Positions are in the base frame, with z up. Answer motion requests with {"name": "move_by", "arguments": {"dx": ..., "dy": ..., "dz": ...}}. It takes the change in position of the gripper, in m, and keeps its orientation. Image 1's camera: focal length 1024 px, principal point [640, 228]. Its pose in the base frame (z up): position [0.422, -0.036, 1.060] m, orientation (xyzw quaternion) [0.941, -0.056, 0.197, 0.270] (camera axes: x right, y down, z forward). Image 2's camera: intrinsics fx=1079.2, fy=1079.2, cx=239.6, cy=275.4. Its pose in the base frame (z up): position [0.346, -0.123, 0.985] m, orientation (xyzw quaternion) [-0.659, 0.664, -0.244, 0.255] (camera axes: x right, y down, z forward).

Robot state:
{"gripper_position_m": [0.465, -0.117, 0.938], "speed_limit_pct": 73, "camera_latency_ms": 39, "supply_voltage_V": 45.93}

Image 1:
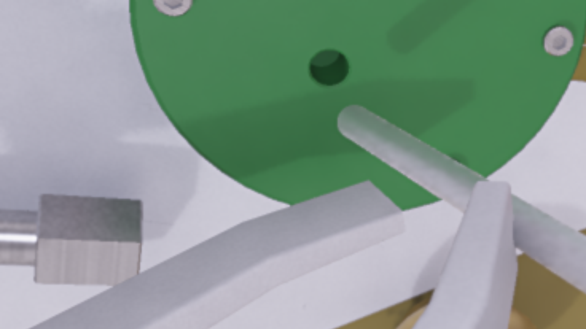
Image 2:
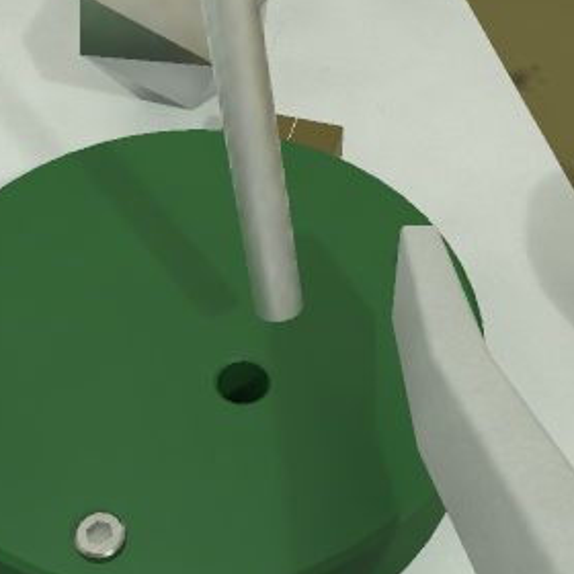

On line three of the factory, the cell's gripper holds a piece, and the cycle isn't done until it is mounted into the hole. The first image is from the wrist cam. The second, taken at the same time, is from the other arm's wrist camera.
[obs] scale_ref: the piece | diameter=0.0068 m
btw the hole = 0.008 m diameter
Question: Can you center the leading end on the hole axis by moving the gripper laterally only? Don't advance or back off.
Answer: {"name": "move_by", "arguments": {"dx": -0.001, "dy": 0.005, "dz": 0.000}}
